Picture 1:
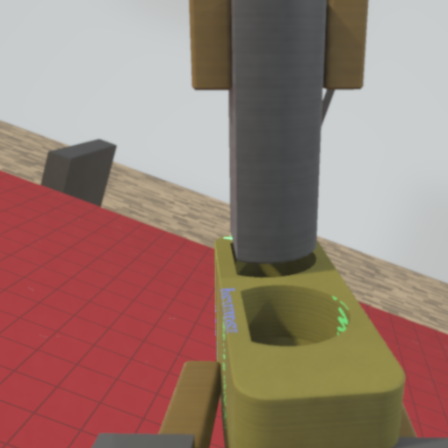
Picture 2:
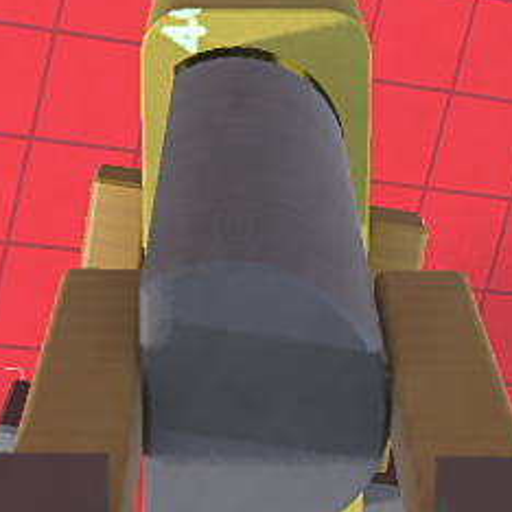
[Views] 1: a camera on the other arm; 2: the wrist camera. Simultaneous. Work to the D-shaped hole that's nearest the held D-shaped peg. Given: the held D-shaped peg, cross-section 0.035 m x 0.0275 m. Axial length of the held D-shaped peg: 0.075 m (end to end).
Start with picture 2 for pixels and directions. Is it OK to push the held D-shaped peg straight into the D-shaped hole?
Yes. It's lined up and straight, so slide it straight in.
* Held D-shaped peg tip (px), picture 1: (263, 245)
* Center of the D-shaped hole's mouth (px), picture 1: (263, 256)
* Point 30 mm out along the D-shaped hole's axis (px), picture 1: (264, 168)
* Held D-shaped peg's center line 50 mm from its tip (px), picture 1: (264, 89)
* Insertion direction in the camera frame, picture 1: [-0.01, 0.94, 0.33]
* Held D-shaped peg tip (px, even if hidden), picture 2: (236, 159)
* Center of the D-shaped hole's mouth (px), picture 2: (236, 149)
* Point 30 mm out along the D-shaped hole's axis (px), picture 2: (236, 224)
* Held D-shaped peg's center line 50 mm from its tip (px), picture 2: (234, 304)
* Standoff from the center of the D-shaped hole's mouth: 0.0041 m
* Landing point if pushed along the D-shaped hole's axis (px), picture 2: (236, 149)
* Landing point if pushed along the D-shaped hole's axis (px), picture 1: (263, 256)

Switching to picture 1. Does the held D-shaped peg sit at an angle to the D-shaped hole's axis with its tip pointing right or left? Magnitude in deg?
0°

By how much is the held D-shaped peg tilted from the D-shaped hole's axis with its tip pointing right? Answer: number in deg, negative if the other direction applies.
0
